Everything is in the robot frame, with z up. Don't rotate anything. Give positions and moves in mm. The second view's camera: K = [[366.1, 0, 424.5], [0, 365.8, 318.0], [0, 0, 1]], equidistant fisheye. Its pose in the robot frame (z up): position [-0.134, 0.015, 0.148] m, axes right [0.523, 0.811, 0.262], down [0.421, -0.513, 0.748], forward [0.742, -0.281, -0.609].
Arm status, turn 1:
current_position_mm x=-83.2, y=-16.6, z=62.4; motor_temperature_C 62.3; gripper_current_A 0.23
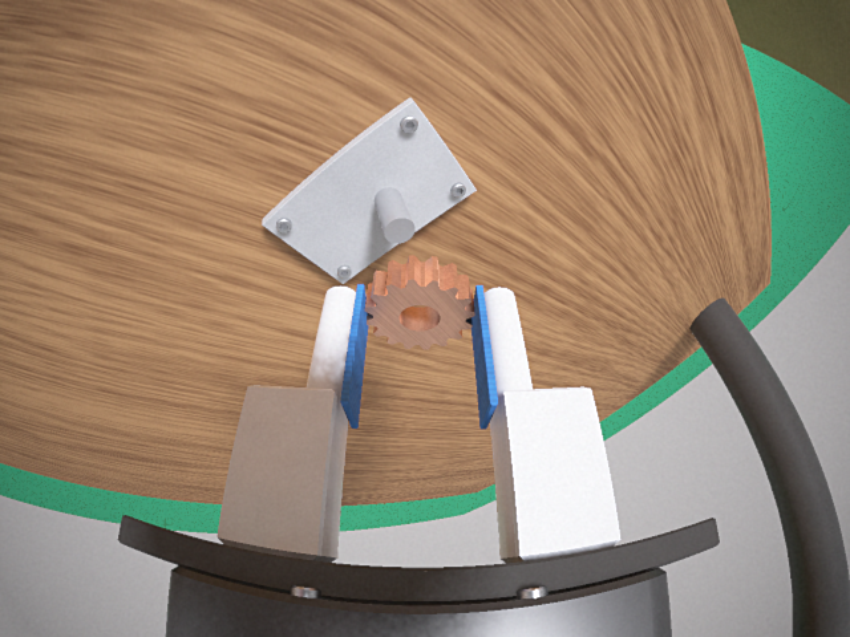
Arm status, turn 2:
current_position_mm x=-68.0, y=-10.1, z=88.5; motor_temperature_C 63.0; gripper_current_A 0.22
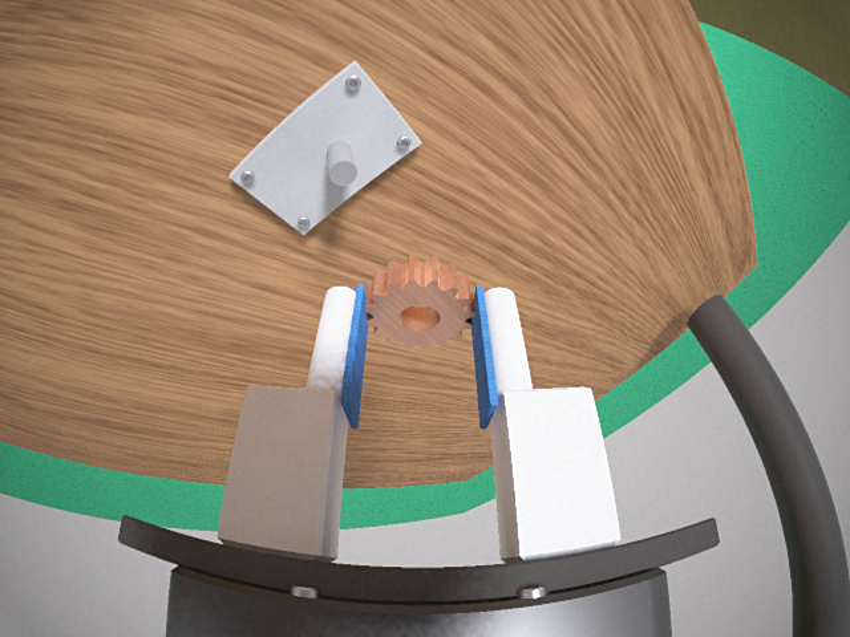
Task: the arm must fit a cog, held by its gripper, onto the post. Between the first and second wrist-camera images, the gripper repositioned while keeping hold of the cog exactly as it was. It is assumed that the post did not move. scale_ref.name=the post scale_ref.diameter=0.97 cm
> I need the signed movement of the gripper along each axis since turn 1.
x=15.2, y=6.5, z=26.1
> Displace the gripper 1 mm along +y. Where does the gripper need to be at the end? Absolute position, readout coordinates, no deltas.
x=-68.0, y=-9.1, z=88.5
